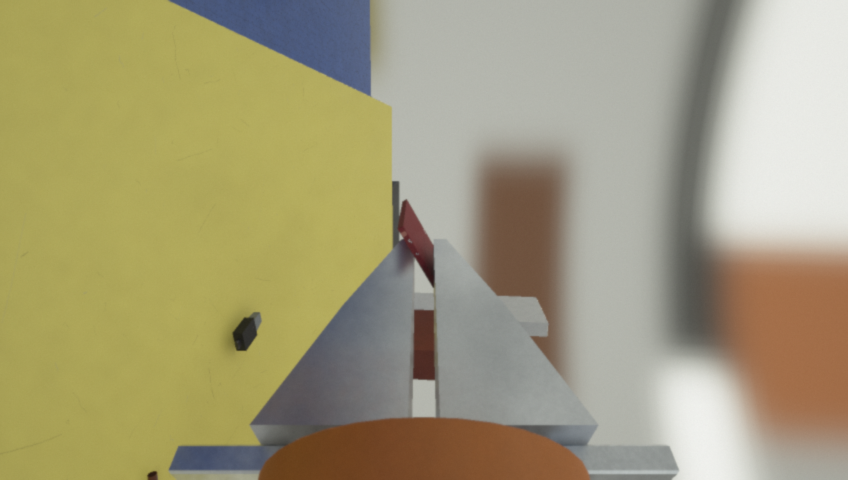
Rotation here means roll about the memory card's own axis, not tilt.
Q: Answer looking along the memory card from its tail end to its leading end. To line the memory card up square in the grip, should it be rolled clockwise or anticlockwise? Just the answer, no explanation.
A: Clockwise

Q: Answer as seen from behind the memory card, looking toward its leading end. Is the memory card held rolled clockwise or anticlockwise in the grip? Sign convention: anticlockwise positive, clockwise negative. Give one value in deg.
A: 28.4
